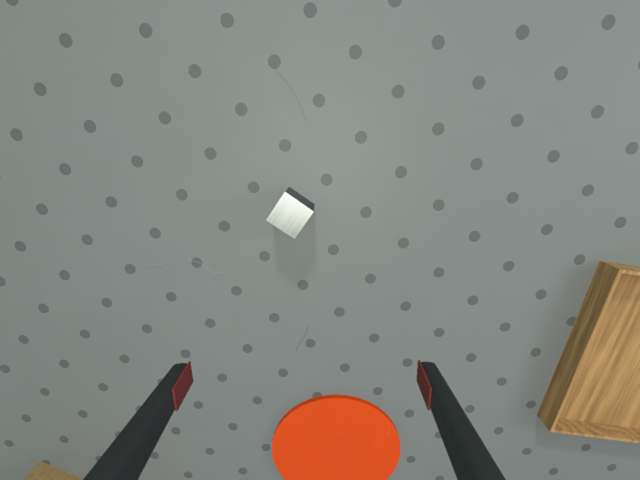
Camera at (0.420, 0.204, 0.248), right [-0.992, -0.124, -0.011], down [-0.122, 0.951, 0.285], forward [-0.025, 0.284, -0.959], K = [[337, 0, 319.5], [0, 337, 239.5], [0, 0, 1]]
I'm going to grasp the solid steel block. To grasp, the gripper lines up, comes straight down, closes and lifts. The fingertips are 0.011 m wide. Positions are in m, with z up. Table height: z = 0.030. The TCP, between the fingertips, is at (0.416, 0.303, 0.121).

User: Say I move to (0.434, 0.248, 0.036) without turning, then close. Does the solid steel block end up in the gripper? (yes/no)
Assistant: yes

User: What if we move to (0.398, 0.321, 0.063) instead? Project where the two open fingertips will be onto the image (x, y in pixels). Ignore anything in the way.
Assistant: (256, 337) and (415, 336)

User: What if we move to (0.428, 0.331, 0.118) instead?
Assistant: (169, 414) and (378, 413)

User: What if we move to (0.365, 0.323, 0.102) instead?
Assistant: (304, 391) and (497, 390)

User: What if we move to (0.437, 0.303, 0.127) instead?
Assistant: (139, 374) and (372, 373)
